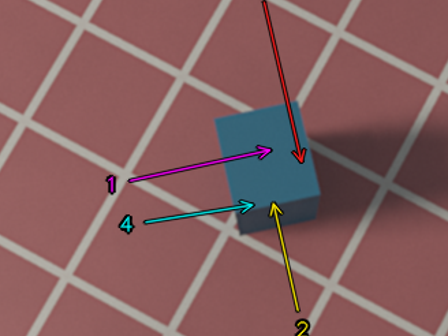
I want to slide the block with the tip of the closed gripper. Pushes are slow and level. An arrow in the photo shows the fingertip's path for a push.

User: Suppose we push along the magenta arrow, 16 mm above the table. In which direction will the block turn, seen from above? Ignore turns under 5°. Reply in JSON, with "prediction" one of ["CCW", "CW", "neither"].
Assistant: {"prediction": "CW"}
